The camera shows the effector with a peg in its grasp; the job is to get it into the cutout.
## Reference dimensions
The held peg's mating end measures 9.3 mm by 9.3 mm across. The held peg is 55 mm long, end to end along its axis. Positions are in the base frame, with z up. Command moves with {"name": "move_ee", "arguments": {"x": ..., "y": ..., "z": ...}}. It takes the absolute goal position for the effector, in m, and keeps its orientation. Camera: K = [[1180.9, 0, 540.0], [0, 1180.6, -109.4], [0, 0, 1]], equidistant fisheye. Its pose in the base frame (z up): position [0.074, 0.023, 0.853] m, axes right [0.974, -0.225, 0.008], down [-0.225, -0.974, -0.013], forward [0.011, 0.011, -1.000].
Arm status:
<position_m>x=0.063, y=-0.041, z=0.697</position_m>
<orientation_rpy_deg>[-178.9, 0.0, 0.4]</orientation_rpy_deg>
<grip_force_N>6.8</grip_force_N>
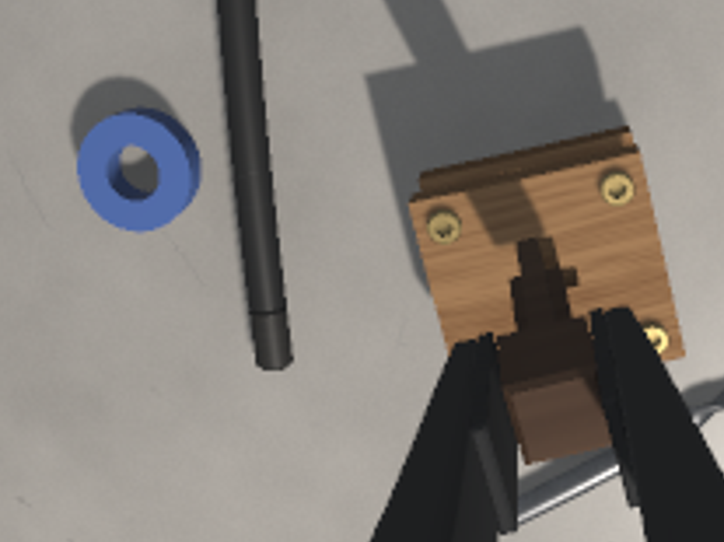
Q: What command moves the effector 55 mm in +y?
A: {"name": "move_ee", "arguments": {"x": 0.063, "y": 0.014, "z": 0.697}}
